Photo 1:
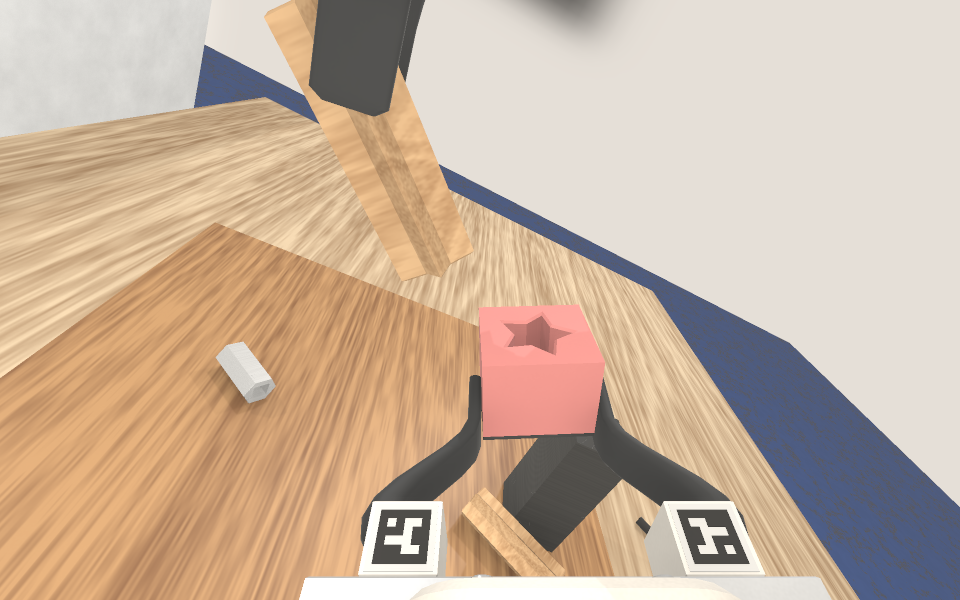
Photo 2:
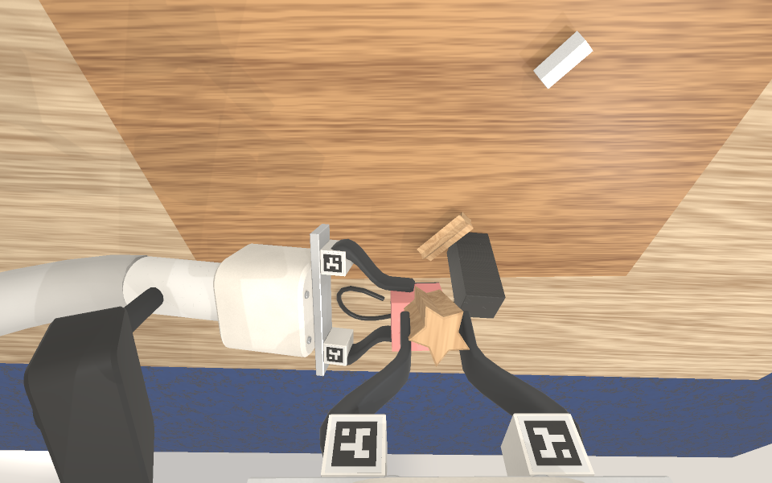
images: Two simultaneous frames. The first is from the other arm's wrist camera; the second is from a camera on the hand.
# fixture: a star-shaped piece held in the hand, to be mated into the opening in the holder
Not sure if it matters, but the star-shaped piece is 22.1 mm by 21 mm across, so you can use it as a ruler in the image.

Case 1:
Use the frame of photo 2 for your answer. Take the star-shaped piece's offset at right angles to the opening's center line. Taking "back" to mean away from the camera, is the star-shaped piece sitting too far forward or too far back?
too far forward
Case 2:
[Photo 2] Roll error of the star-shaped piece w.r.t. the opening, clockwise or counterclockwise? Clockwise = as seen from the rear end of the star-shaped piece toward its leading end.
clockwise
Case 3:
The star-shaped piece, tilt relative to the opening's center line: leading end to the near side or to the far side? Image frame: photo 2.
far side
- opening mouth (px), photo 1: (535,332)
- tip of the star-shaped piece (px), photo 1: (437,263)
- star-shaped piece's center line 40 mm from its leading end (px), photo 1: (373,125)
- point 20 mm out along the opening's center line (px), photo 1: (538,275)
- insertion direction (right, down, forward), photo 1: [0.01, 0.87, 0.49]
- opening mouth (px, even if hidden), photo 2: (418,327)
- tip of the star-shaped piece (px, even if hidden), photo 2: (424,304)
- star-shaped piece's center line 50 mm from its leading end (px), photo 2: (435,324)
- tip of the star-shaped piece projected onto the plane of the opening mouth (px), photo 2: (420,285)
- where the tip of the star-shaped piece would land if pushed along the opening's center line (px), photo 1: (442,333)
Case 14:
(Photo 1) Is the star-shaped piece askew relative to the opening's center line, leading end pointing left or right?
right
